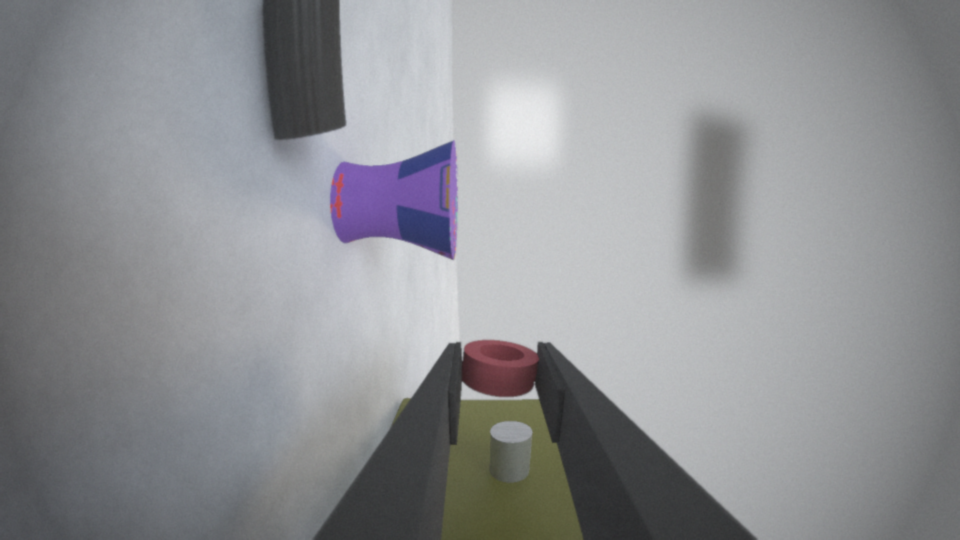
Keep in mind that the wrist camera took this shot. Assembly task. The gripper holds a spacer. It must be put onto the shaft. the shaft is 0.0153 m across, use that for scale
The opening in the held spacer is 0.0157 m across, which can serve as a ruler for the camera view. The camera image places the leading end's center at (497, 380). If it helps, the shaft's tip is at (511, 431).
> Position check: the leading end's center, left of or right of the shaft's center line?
Left
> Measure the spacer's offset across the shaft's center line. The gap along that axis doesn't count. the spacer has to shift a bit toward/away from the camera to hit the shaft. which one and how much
toward, 2 mm
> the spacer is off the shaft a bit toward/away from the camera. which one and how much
away, 2 mm
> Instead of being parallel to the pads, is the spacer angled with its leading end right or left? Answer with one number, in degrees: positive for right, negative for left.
-7
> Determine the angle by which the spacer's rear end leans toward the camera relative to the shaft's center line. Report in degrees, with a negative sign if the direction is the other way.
0
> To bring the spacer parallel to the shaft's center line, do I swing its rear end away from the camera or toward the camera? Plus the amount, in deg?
0 degrees
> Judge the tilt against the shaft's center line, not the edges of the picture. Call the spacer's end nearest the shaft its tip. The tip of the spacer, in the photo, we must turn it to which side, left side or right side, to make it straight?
right
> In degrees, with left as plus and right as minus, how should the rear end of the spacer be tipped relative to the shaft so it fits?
+7°
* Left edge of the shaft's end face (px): (490, 430)
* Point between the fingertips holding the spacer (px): (499, 364)
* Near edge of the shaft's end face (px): (511, 442)
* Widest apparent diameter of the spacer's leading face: 74 px
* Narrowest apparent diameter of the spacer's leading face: 30 px
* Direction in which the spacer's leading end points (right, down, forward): [-0.12, 0.98, 0.13]
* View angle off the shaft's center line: 58 degrees
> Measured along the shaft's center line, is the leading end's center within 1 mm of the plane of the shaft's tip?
No
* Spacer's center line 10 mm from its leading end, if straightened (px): (497, 354)
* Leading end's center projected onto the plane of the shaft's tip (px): (495, 428)
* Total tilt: 7 degrees
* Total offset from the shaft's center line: 6 mm
